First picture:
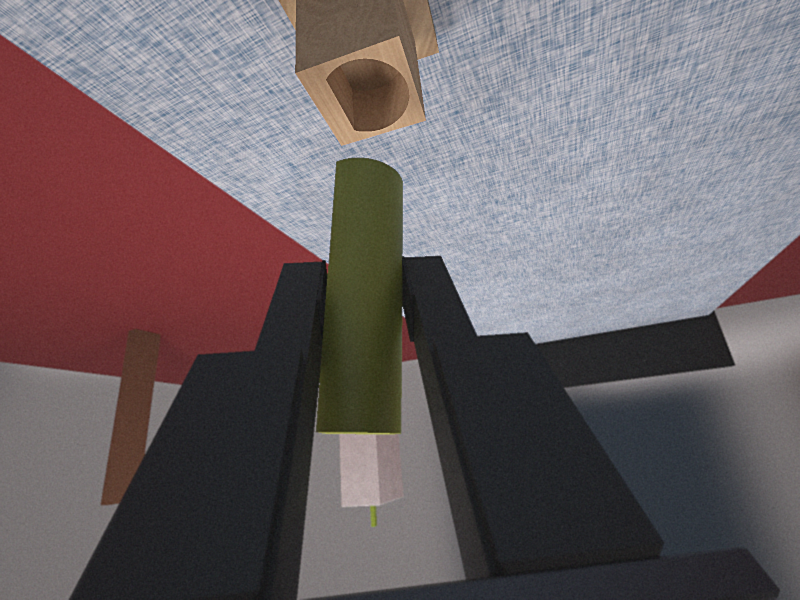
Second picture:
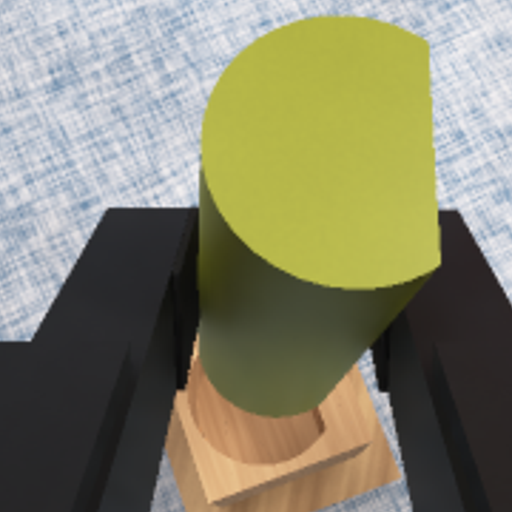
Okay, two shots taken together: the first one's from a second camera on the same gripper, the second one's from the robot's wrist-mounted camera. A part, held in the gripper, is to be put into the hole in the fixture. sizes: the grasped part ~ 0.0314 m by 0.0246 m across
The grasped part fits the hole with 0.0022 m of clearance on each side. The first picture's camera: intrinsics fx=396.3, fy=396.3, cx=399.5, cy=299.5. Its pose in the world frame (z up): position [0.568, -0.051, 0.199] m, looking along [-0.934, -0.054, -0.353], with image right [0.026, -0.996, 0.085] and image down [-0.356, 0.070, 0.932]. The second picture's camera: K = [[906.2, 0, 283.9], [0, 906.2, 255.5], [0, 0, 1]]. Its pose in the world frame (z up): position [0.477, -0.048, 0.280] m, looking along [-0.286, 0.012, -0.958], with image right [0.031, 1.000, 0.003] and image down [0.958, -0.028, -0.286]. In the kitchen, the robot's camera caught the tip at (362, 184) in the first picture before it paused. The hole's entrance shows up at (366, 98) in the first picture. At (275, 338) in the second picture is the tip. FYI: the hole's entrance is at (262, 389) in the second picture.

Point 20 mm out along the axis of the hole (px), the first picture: (368, 137)
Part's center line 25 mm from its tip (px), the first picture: (359, 242)
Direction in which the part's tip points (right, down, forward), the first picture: [0.01, -0.94, 0.33]
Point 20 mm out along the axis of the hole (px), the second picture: (260, 375)
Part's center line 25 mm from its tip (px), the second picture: (288, 306)
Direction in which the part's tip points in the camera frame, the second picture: [-0.10, 0.31, 0.95]
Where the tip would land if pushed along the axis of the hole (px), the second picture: (276, 370)
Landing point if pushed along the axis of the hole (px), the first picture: (357, 107)
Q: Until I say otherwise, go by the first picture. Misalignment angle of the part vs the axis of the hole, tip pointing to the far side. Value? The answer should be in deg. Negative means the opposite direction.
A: -1.4
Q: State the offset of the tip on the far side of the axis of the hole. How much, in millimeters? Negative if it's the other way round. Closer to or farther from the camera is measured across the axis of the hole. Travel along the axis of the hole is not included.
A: 4
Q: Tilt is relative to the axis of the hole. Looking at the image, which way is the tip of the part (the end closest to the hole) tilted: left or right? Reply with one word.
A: right
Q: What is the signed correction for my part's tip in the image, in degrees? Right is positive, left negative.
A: -5.3°
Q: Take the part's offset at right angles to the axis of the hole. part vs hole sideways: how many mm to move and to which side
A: 4 mm, right
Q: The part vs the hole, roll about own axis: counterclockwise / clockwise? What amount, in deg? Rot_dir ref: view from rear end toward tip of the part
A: 20.4° clockwise
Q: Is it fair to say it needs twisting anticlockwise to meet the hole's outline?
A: Yes
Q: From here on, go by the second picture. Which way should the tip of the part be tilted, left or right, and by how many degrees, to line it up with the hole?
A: Right, 5.3 degrees
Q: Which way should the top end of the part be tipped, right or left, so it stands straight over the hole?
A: It should be tipped left.
